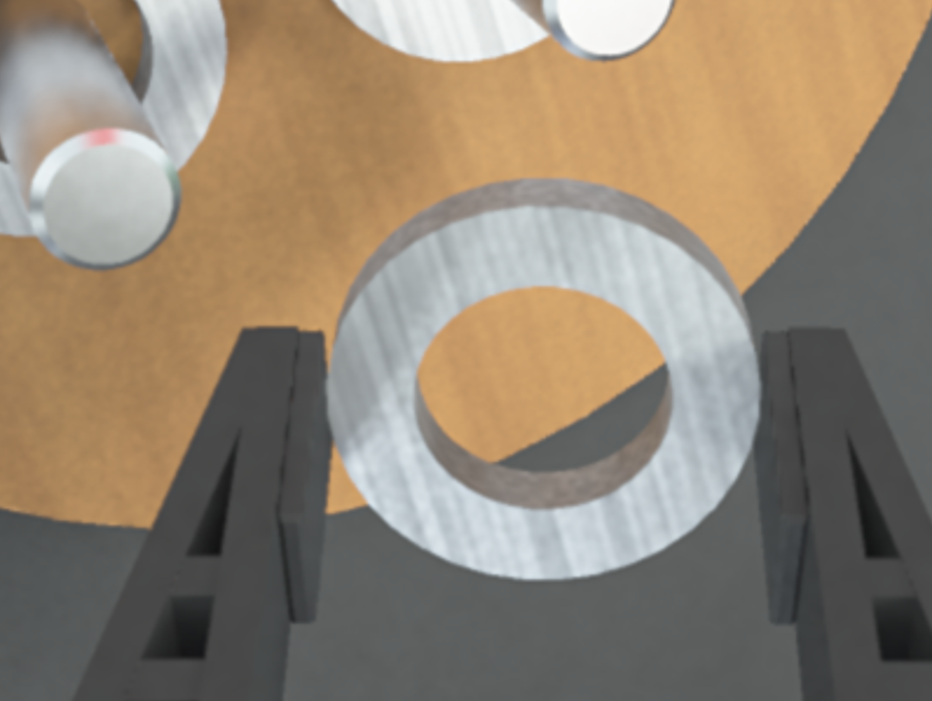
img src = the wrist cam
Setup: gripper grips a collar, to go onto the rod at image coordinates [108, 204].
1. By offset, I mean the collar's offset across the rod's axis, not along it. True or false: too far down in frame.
True

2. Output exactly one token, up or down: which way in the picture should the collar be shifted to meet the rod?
up

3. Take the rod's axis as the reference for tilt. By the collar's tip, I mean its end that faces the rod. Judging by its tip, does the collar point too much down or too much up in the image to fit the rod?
up

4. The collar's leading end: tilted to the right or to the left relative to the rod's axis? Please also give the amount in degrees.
Right, 20°

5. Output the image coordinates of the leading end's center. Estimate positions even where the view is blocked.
[543, 365]

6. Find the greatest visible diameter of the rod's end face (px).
131 px

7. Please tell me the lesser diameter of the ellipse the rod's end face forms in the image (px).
117 px

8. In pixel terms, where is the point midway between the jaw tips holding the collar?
[543, 382]

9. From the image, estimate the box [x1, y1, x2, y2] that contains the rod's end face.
[42, 144, 172, 264]

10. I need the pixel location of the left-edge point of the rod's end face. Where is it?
[43, 213]

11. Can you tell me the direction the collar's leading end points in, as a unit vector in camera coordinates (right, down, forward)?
[0.00, -0.44, 0.90]

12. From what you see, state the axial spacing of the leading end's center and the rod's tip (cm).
0.67 cm

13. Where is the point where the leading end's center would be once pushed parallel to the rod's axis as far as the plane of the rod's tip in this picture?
[510, 324]
